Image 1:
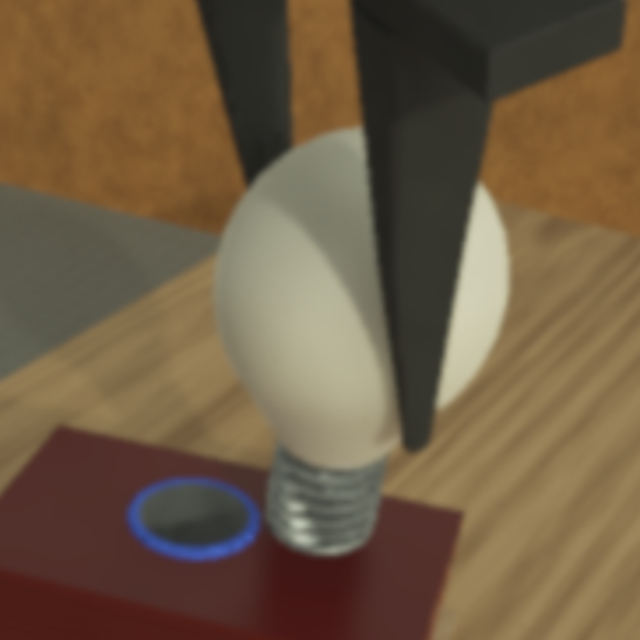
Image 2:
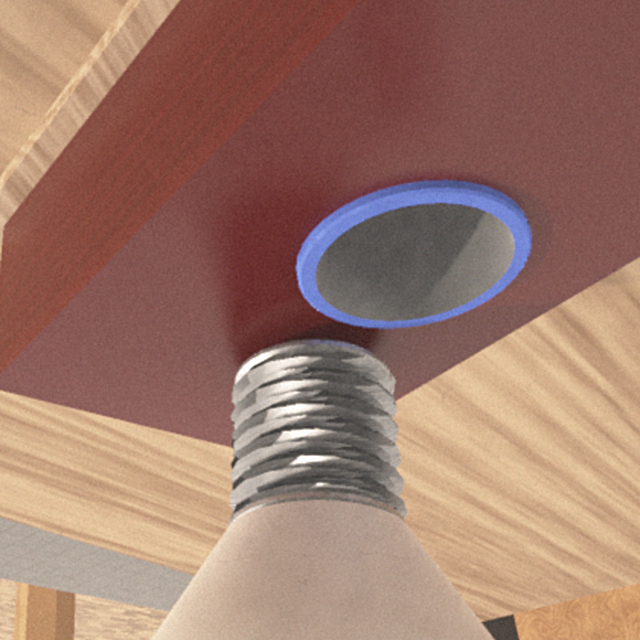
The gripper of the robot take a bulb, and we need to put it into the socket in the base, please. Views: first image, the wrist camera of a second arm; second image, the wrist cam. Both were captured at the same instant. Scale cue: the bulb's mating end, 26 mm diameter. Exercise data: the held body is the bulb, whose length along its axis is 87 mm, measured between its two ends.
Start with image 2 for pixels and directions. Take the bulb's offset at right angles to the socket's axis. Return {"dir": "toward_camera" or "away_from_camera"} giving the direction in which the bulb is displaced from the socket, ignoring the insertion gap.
{"dir": "away_from_camera"}
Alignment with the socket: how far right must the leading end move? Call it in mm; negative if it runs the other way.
+17
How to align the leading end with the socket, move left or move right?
Right
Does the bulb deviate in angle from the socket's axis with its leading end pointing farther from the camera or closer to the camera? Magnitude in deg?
3° farther
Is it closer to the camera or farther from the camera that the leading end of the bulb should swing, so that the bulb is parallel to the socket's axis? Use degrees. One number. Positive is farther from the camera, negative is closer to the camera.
-3
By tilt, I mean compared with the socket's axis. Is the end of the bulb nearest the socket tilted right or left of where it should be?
right
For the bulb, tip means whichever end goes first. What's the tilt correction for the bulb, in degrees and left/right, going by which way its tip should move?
5° left
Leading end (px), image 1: (319,521)
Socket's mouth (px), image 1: (193,513)
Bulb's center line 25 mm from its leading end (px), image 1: (333,434)
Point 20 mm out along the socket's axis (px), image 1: (197,440)
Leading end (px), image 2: (313,379)
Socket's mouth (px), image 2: (413,267)
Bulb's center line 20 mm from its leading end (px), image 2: (316,497)
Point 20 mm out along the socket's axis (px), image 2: (443,398)
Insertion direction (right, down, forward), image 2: [-0.07, -0.82, 0.57]
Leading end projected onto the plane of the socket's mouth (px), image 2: (312,372)
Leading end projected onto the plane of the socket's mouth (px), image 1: (318,525)
